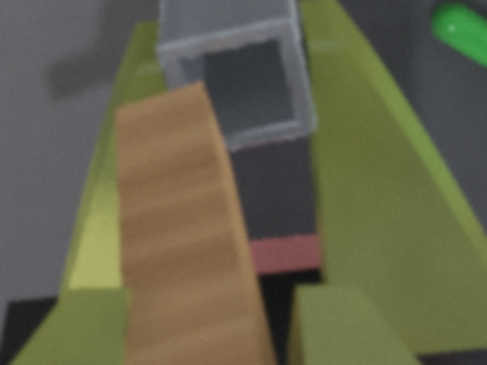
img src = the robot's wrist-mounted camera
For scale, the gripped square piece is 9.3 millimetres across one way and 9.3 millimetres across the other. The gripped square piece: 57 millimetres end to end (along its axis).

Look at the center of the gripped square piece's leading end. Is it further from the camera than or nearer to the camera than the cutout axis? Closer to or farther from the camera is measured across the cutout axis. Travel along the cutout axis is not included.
Further
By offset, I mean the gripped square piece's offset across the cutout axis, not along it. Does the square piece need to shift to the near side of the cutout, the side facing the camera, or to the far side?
near
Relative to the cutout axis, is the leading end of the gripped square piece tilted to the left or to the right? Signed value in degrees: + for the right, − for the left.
-6
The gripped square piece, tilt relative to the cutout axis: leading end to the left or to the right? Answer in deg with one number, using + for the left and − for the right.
6
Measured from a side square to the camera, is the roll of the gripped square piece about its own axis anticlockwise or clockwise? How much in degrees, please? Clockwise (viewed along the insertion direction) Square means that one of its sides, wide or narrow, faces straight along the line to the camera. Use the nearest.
Anticlockwise, 12°
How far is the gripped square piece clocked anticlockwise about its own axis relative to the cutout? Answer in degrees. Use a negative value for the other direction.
3
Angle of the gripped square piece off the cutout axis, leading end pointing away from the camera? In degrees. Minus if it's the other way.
4
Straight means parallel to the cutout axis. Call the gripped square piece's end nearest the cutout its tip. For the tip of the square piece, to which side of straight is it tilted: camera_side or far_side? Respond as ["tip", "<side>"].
["tip", "far_side"]
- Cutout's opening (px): (239, 92)
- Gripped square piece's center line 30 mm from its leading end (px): (199, 330)
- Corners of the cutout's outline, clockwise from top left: (179, 61), (277, 39), (296, 122), (203, 141)
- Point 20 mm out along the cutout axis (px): (246, 208)
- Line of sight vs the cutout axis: 32°
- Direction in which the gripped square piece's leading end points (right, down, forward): [-0.10, -0.53, 0.84]
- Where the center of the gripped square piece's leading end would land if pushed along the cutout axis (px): (174, 103)
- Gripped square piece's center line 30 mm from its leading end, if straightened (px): (161, 350)
